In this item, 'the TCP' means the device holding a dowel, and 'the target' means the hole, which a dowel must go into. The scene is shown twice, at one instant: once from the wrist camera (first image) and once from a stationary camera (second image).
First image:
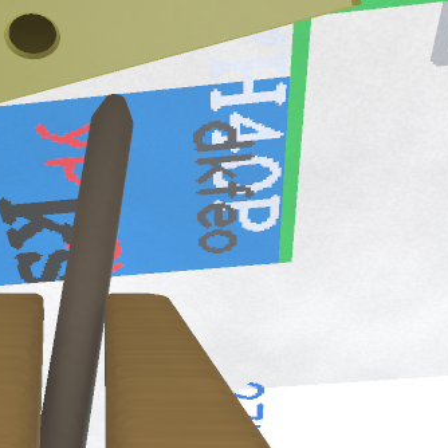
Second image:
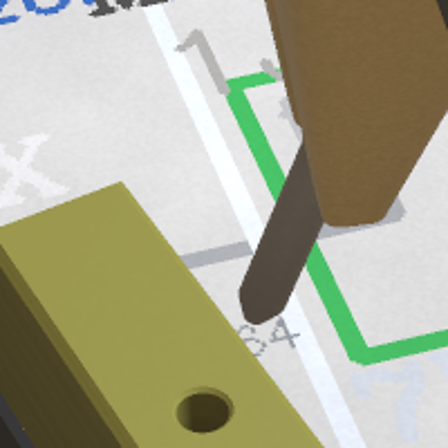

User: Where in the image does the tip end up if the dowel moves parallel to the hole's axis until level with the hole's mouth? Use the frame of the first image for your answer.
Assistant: [115, 85]
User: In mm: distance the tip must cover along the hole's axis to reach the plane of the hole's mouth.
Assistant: 2.5 mm
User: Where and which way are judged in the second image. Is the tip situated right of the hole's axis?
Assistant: Yes
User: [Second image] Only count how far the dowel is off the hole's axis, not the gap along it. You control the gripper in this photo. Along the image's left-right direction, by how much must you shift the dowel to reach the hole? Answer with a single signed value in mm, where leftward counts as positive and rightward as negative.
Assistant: +5.2 mm
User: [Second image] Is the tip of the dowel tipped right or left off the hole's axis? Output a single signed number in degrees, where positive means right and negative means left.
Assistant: -16
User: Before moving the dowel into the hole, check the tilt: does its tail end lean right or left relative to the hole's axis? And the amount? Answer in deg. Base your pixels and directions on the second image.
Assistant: Right, 16 degrees
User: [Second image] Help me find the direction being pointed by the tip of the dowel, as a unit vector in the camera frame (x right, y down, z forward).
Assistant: [-0.20, 0.57, 0.80]
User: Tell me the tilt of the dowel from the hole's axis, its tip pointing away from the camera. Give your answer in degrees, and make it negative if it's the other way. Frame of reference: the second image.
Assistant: 6
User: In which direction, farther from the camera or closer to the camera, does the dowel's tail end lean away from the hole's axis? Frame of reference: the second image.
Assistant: Closer
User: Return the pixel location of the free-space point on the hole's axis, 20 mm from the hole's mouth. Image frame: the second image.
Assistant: [196, 258]
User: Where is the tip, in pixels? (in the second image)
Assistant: [254, 315]
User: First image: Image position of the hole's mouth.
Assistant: [32, 36]
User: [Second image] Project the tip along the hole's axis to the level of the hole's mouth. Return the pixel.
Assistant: [254, 333]
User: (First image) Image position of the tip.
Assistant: [115, 100]
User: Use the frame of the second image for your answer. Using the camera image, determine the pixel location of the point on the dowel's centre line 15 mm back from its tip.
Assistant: [297, 217]
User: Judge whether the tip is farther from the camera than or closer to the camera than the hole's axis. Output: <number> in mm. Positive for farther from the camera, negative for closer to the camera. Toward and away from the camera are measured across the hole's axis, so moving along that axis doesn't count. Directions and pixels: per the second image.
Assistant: 9.9
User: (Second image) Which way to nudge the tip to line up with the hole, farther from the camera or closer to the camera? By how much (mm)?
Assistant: Closer, 9.9 mm
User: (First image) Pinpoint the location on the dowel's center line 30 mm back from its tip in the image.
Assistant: [75, 354]
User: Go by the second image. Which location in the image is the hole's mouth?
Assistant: [202, 409]
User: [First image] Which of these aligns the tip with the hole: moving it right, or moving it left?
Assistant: Left
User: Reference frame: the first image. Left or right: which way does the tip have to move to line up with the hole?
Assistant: Left
